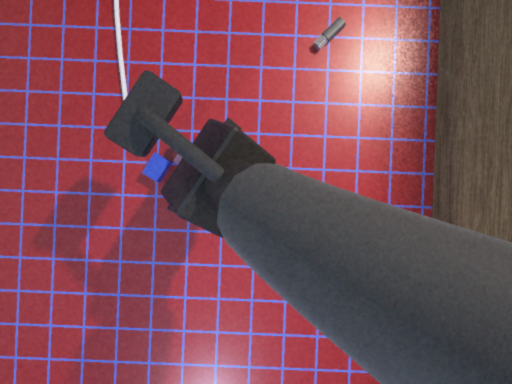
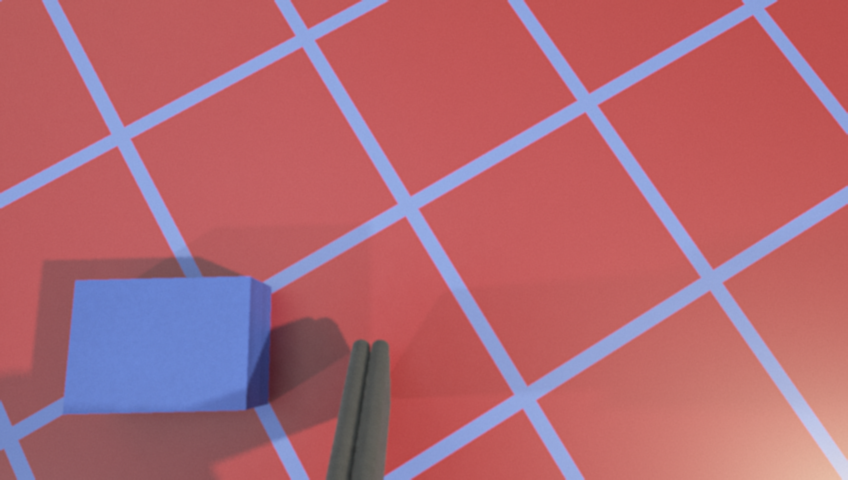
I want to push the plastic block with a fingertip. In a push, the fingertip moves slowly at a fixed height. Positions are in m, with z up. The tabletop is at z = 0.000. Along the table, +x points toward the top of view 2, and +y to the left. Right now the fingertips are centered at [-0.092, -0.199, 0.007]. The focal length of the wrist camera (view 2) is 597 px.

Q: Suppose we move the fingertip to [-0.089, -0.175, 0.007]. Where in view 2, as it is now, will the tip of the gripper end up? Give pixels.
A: [244, 353]

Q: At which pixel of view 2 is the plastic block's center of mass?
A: [175, 345]

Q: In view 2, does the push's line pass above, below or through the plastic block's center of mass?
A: Through it

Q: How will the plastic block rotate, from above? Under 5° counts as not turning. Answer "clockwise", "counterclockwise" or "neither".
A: neither

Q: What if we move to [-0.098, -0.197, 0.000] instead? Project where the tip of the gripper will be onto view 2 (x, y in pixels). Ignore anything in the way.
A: [365, 402]
